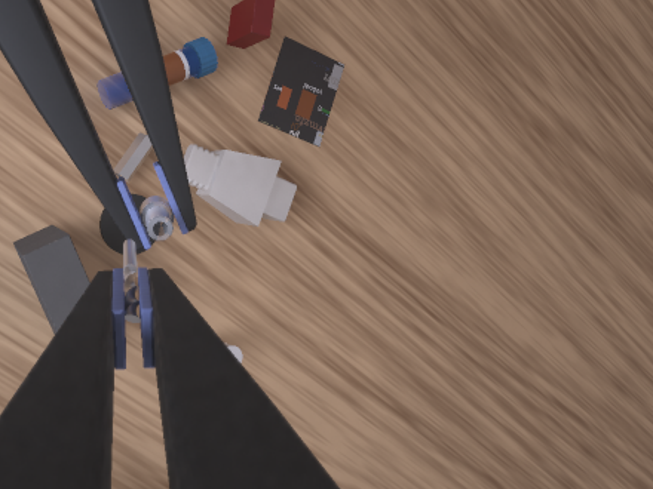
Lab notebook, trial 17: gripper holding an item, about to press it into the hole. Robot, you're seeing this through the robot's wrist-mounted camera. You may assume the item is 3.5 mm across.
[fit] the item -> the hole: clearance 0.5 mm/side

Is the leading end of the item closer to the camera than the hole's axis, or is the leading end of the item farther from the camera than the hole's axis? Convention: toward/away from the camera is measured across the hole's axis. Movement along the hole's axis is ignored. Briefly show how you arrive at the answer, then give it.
Leading end at (129, 244), hole at (160, 228)
Gap along the axis ≈ 8.1 mm
Pushed straight in, it lands at (129, 237)
Its miss has a component of 3.5 px farther from the camera
Scale that way ≈ 3.19 px/mm
Offset = 3.5 / 3.19 = 1.1 mm
=> Farther
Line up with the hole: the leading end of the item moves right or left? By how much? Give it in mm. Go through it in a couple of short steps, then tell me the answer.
Leading end at (129, 244), hole at (160, 228)
Gap along the axis ≈ 8.1 mm
Pushed straight in, it lands at (129, 237)
Its miss has a component of 32.2 px left
Scale that way ≈ 3.31 px/mm
Offset = 32.2 / 3.31 = 9.7 mm
=> Right, 9.7 mm
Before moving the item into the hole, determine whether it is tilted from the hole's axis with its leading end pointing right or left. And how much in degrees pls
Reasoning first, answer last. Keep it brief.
Leading end at (129, 244)
50 mm back along its center line: (132, 316)
If it were straight, that would be at (132, 316)
The difference has a component of 0.0 px left
At about 5.05 px/mm, that's 0.0 / 5.05 = 0.0 mm
Its rear end leans asin(0.0 / 50) = 0° that way
=> 0 deg
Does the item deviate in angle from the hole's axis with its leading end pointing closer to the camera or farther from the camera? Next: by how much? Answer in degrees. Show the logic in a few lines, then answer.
Leading end at (129, 244)
50 mm back along its center line: (132, 316)
If it were straight, that would be at (132, 316)
The difference has a component of 0.0 px closer to the camera
At about 4.73 px/mm, that's 0.0 / 4.73 = 0.0 mm
Its rear end leans asin(0.0 / 50) = 0° that way
=> 0 deg
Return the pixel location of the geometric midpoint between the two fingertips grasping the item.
(131, 291)
